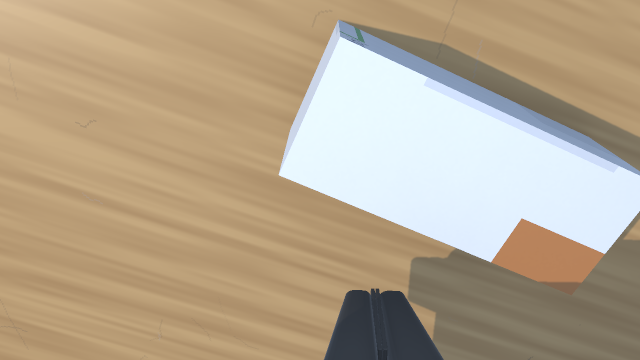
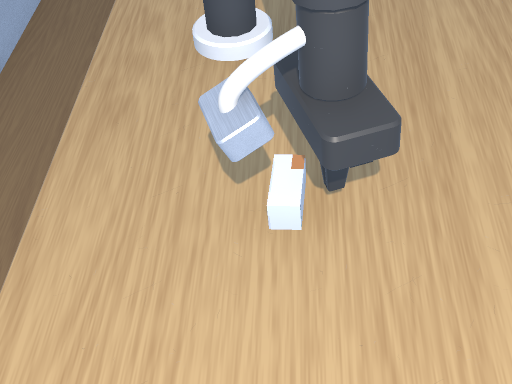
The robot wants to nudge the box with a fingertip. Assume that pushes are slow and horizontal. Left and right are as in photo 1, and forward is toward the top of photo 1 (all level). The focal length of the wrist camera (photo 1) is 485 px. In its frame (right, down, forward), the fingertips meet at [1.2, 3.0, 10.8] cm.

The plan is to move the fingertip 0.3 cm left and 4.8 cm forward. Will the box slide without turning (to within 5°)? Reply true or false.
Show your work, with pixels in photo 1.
The push goes from [373, 314] to [370, 101].
In photo 1, it goes mostly up.
The center of mass is at [451, 153]. Projected to the push's height, it's at [459, 165].
The push's line passes left of the center of mass.
Pushing up, left of the center of mass, turns it clockwise.
Answer: false
